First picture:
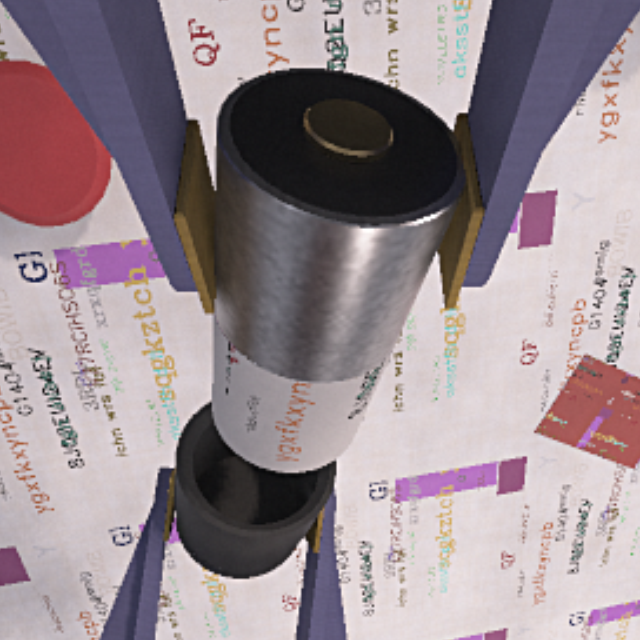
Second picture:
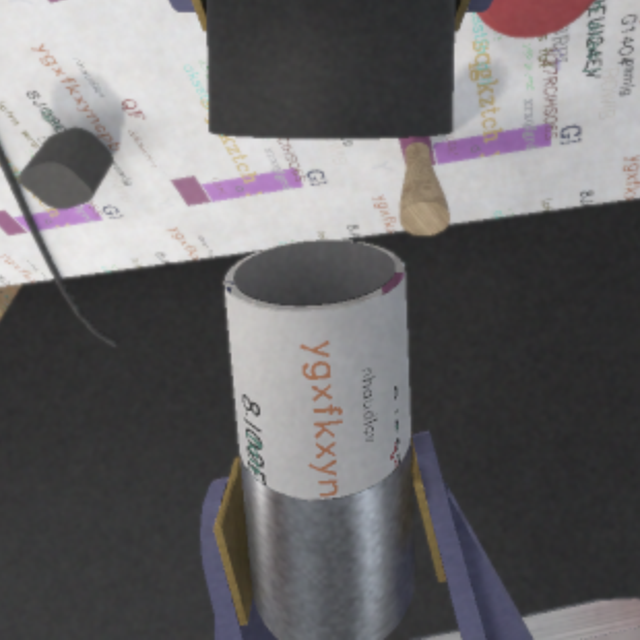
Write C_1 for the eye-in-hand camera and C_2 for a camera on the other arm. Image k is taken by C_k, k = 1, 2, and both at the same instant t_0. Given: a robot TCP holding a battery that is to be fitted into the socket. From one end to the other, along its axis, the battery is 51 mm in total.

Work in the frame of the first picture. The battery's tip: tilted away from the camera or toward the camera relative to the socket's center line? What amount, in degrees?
toward, 2 deg
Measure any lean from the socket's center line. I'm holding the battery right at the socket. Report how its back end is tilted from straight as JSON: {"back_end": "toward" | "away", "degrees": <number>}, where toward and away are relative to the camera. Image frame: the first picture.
{"back_end": "away", "degrees": 2}
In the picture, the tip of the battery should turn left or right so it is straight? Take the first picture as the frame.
left
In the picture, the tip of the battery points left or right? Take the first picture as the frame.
right
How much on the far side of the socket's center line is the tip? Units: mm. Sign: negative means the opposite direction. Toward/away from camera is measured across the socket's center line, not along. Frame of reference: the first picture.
1.8
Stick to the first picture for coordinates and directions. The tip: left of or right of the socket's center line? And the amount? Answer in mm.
right, 2.0 mm
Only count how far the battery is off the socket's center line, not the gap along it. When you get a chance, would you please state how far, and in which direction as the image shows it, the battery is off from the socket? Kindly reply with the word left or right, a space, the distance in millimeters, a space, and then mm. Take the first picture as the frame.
right 2.0 mm
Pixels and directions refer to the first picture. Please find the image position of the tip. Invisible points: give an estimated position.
(286, 407)
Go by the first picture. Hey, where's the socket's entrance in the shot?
(258, 459)
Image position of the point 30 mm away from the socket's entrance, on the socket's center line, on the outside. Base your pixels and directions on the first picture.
(283, 381)
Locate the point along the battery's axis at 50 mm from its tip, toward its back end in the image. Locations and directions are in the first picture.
(346, 136)
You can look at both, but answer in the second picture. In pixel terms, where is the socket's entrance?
(330, 130)
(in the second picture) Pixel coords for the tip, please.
(314, 267)
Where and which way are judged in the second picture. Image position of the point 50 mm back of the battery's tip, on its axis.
(333, 565)
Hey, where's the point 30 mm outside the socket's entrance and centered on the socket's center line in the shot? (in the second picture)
(330, 337)
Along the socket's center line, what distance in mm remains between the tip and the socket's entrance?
20.0 mm
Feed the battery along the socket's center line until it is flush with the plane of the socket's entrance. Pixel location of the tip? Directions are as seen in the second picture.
(314, 130)
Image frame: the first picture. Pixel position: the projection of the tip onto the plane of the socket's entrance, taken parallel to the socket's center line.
(269, 455)
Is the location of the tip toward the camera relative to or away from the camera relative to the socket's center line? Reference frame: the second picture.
away
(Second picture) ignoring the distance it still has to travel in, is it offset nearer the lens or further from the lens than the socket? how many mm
further from the lens, 1.3 mm
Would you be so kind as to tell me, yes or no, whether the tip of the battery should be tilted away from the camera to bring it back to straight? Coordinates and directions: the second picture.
Yes
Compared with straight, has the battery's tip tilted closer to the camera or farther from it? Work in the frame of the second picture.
Closer to the camera.
